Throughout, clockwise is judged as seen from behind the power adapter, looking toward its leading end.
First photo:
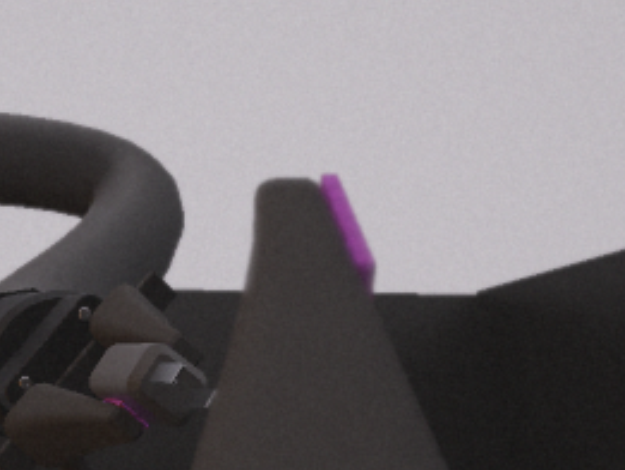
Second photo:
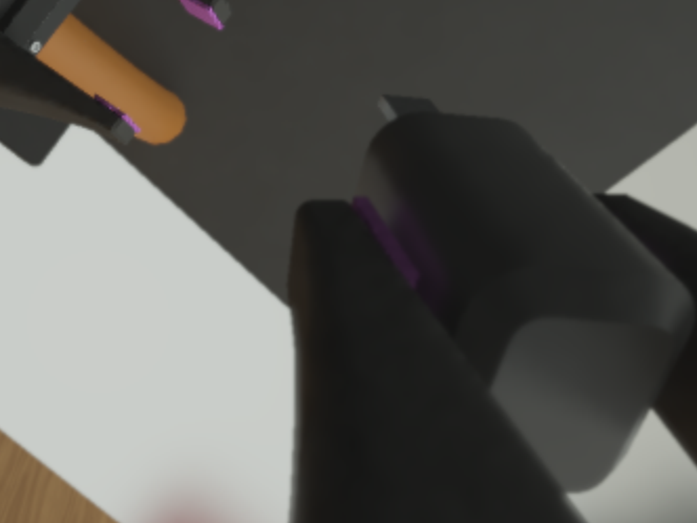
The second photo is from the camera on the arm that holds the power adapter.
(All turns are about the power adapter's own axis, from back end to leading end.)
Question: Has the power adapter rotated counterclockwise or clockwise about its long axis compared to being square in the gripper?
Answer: Clockwise
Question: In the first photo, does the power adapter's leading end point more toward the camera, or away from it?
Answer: Toward
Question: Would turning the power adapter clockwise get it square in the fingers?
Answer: No
